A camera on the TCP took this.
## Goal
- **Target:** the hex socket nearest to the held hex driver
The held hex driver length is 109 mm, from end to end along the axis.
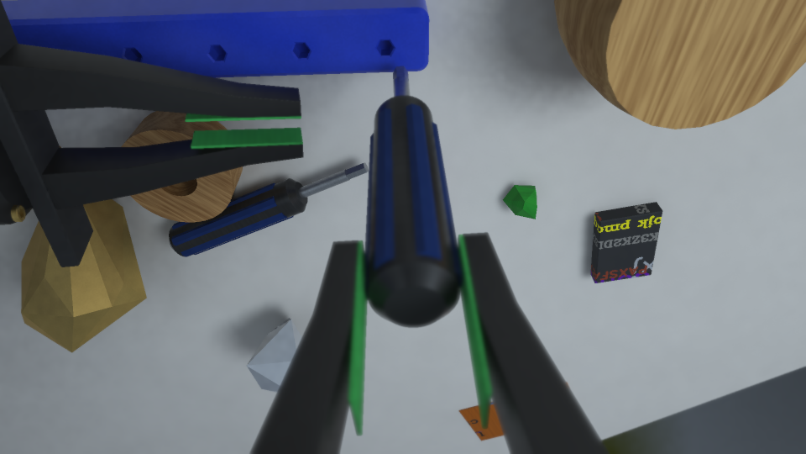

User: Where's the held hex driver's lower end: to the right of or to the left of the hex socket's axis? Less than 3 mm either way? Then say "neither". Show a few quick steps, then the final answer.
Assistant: Tip at (400, 72), hex socket at (385, 48)
Gap along the axis ≈ 6.0 mm
Pushed straight in, it lands at (400, 65)
Its miss has a component of 14.4 px to the right
Scale that way ≈ 2.76 px/mm
Offset = 14.4 / 2.76 = 5.2 mm
Answer: Right
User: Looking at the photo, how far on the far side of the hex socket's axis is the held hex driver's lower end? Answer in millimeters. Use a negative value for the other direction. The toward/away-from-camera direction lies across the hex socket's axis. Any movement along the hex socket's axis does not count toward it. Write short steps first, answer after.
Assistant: Tip at (400, 72), hex socket at (385, 48)
Gap along the axis ≈ 6.0 mm
Pushed straight in, it lands at (400, 65)
Its miss has a component of 17.4 px further from the camera
Scale that way ≈ 2.74 px/mm
Offset = 17.4 / 2.74 = 6.4 mm
Answer: 6.4
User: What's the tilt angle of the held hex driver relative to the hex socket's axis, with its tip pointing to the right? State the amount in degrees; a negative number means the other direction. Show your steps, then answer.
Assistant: Tip at (400, 72)
50 mm back along its center line: (404, 143)
If it were straight, that would be at (404, 143)
The difference has a component of 0.0 px to the right
At about 3.6 px/mm, that's 0.0 / 3.6 = 0.0 mm
Its tail end leans asin(0.0 / 50) = 0° that way
Answer: 0
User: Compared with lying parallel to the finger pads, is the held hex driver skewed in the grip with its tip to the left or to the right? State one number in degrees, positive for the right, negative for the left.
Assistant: 0
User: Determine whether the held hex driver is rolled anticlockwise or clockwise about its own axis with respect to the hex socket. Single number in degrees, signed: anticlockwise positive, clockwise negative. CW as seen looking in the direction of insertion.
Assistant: 2
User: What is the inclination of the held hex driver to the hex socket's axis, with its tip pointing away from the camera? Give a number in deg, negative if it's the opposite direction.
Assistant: 0
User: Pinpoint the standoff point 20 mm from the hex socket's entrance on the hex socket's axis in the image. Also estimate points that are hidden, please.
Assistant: (385, 70)
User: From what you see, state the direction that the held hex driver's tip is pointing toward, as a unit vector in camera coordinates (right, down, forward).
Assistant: [-0.03, -0.64, 0.77]
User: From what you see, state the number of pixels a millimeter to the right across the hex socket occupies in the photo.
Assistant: 2.8
